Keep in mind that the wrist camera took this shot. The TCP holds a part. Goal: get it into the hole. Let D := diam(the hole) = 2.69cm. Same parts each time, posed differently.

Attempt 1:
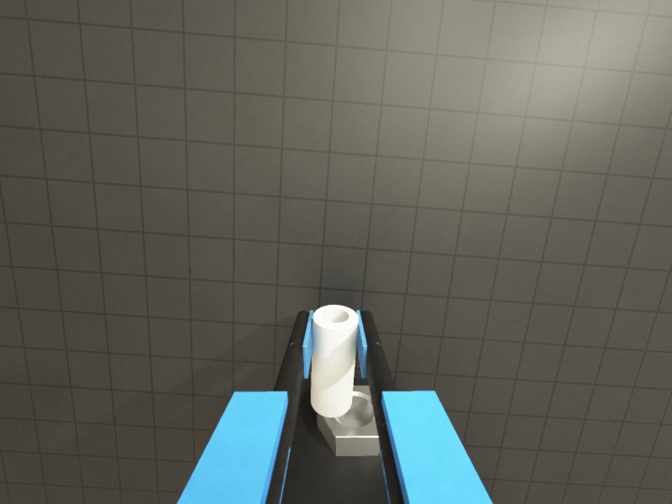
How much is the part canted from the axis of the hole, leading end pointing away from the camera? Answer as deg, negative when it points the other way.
+6

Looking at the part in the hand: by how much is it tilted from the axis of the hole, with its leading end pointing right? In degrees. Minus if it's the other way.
-4

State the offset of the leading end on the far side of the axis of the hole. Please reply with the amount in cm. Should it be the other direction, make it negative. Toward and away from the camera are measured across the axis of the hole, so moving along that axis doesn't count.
-0.48

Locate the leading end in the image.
[331, 398]

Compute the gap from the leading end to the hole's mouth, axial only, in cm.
1.07

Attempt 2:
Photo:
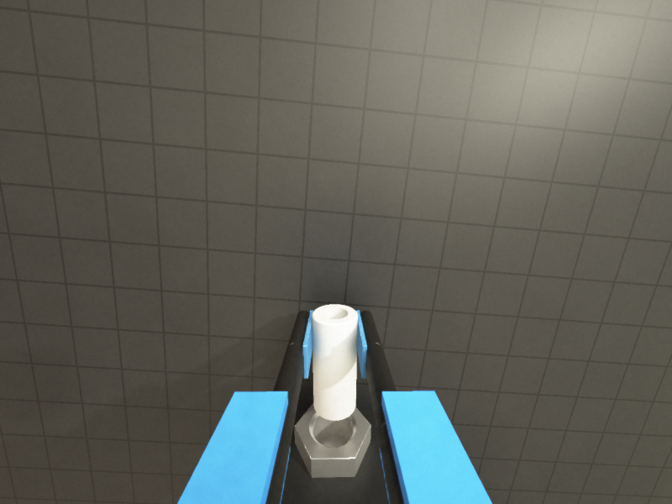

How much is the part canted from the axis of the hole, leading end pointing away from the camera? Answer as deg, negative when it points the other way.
0

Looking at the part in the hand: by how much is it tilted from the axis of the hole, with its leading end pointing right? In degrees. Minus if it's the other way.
0

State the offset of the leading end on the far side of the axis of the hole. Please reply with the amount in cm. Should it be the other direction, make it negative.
-0.16

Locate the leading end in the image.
[334, 402]

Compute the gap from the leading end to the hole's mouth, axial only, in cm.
1.87

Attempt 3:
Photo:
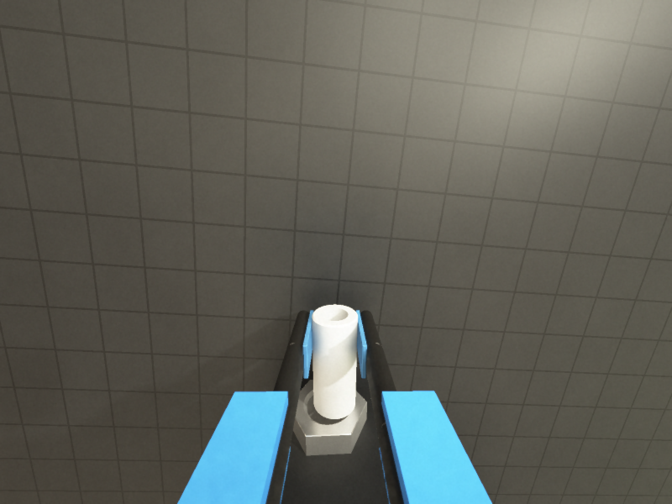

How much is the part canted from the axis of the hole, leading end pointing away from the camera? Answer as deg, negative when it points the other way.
+1

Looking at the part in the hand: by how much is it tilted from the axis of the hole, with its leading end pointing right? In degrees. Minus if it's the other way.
0

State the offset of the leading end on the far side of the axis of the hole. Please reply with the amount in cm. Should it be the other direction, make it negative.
+0.14

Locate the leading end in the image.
[334, 400]

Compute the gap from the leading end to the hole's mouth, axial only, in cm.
0.04

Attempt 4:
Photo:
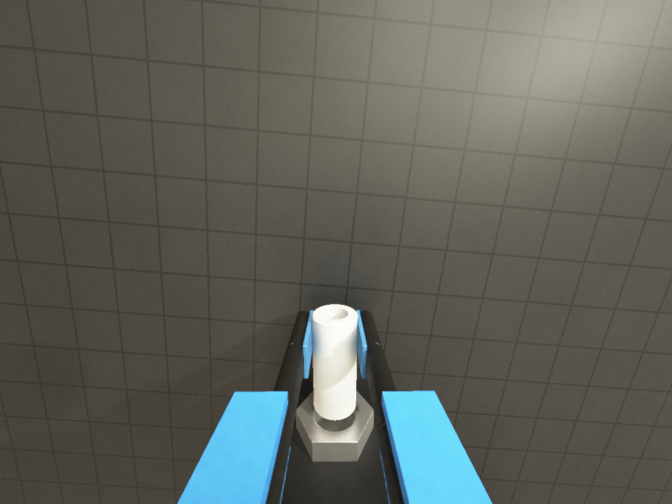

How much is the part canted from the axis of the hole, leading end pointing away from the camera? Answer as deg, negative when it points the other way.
0

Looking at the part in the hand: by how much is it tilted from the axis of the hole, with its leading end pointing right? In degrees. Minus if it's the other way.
0

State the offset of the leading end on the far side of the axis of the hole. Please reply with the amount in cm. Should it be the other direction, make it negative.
0.00

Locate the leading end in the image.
[334, 402]

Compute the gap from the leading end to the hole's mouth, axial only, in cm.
0.58
